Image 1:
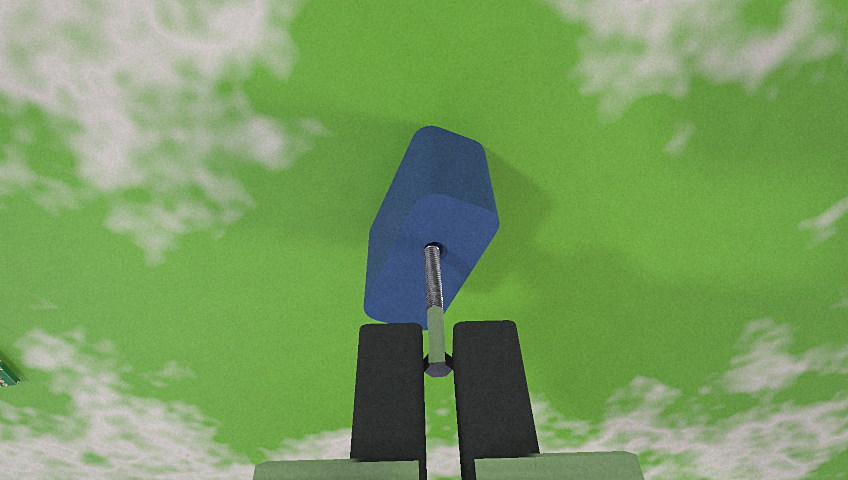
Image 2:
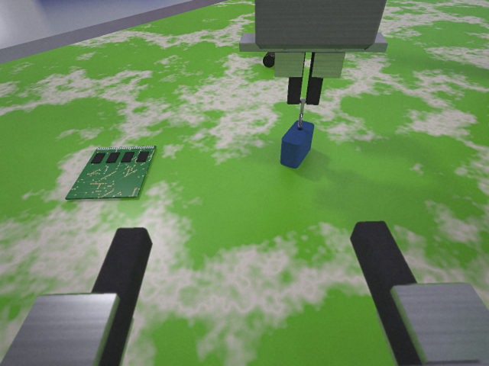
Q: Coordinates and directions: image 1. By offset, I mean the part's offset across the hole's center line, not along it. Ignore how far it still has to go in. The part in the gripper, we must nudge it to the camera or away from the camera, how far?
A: Away from the camera, 1.7 mm.
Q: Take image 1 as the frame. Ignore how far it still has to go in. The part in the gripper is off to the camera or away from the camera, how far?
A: To the camera, 1.7 mm.
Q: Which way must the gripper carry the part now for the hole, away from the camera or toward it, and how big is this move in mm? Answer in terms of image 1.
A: Away from the camera, 1.7 mm.
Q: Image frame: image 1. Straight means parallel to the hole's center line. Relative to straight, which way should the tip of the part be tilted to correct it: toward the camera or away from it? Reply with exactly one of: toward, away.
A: away
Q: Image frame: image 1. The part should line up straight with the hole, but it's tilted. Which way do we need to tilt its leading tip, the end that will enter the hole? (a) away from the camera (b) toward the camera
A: a
